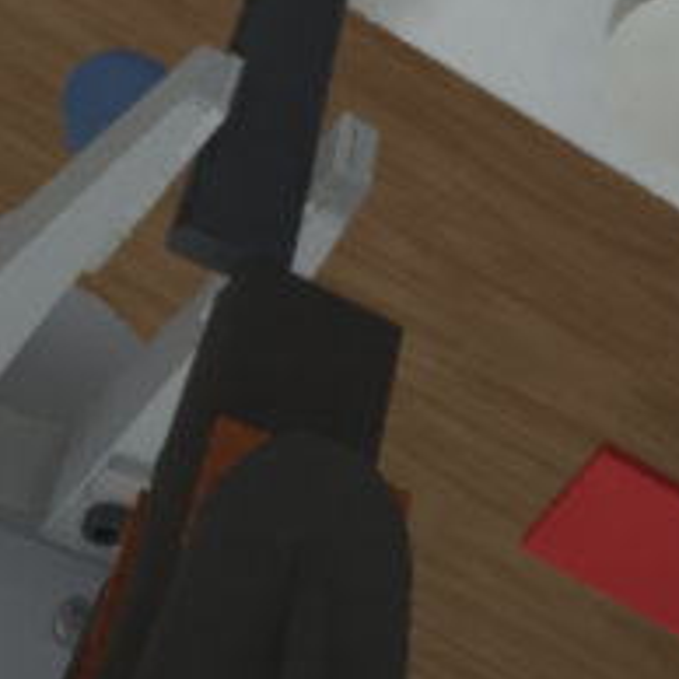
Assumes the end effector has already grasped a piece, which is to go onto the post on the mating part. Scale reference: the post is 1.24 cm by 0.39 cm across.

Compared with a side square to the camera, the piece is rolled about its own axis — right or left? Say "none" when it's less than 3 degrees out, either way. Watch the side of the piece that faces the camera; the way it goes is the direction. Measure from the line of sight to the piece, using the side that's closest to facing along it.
right
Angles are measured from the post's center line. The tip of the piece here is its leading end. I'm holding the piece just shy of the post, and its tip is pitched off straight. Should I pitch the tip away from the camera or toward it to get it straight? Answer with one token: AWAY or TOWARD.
AWAY
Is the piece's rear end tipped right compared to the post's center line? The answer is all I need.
no
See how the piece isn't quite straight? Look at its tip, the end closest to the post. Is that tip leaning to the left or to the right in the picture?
Right
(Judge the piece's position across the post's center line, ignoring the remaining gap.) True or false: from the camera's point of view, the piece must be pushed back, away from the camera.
False
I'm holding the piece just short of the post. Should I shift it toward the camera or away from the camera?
I should shift it toward the camera.
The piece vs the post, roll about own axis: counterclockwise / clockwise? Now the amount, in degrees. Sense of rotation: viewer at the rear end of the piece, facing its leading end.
0 degrees
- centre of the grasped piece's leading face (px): (310, 310)
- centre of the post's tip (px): (228, 261)
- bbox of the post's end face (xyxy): [160, 223, 295, 298]
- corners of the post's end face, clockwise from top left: (180, 223), (295, 274), (274, 298), (160, 248)
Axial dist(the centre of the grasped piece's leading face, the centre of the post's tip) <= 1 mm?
yes
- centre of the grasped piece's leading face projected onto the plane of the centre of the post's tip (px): (312, 302)
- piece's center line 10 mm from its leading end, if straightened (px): (292, 408)
